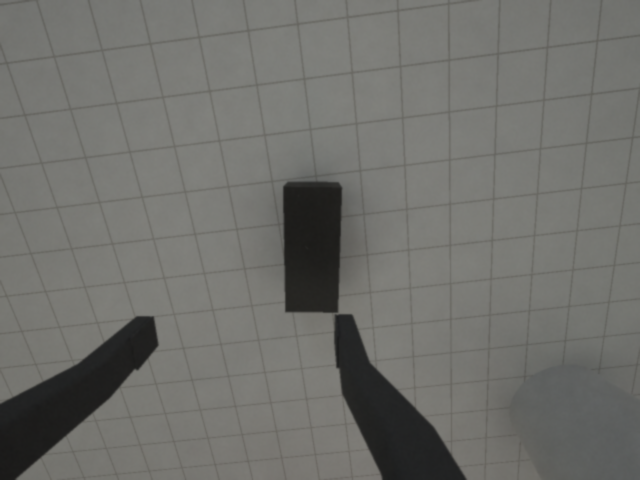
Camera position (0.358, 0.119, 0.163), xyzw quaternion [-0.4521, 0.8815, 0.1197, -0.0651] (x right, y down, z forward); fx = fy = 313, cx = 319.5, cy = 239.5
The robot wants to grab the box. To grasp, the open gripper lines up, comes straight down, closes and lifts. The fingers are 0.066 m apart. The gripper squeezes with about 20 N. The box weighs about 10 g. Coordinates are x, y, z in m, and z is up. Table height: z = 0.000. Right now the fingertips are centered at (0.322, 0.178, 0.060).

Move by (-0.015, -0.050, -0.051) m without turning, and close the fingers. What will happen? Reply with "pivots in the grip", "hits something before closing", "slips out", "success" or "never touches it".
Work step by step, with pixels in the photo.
Open fingertips: (298, 246) and (426, 245)
Their height above the table: 0.009 m
Way in: a finger hits the box at (295, 269).
Answer: hits something before closing

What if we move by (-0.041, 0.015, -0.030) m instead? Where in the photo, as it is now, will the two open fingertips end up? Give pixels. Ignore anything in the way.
(221, 372) and (353, 371)

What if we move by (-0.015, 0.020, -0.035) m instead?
(182, 334) and (314, 333)

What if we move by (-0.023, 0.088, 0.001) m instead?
(41, 479) and (196, 477)

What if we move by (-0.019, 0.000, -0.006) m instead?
(197, 355) and (360, 354)

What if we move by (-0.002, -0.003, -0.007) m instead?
(173, 321) and (341, 319)

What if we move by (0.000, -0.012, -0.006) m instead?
(187, 306) and (359, 304)
